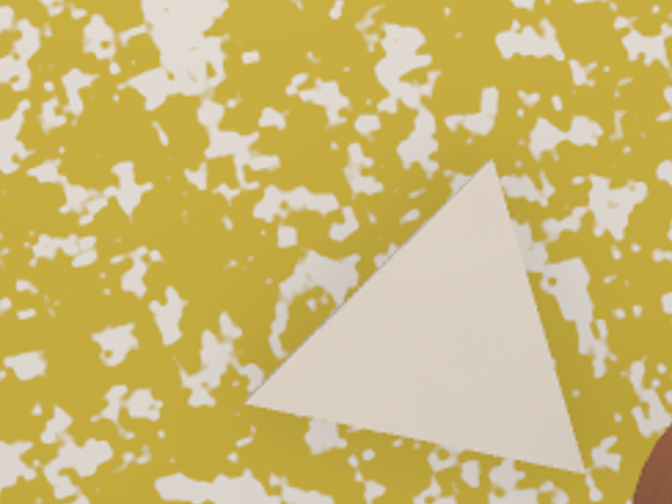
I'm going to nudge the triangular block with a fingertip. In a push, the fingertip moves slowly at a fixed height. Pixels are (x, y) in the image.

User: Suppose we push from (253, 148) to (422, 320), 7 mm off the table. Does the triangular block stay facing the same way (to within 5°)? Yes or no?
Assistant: Yes
